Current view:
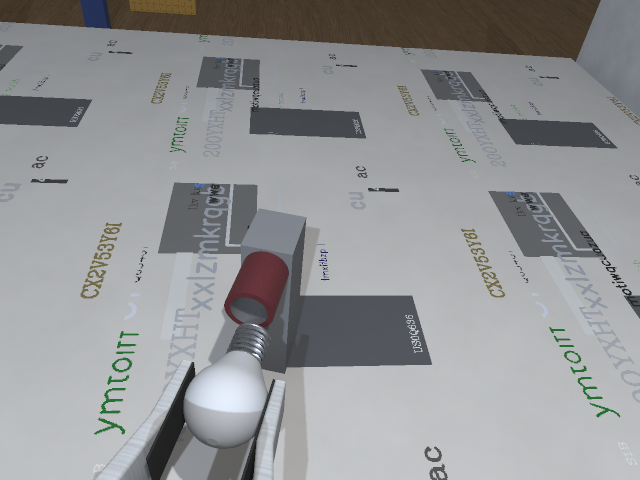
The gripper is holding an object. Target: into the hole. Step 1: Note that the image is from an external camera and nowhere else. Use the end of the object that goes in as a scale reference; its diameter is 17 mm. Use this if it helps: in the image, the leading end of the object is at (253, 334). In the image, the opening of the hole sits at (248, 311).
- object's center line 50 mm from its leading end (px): (216, 431)
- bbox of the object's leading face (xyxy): [237, 322, 269, 345]
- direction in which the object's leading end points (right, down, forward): [0.18, -0.63, 0.75]
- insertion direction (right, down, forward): [0.18, -0.63, 0.75]
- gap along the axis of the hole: 11.1 mm
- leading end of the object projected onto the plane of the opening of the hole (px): (260, 316)
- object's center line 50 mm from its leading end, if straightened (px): (216, 431)
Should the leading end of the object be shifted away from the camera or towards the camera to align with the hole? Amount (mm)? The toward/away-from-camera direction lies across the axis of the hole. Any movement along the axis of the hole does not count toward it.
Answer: towards, 0.8 mm
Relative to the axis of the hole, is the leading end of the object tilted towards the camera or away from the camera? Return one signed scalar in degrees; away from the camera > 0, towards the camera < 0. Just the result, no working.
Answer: 0
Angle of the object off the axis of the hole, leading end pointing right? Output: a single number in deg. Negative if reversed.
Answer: 0
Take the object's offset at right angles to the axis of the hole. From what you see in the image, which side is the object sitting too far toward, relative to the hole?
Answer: The right
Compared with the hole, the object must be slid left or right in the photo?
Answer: Left
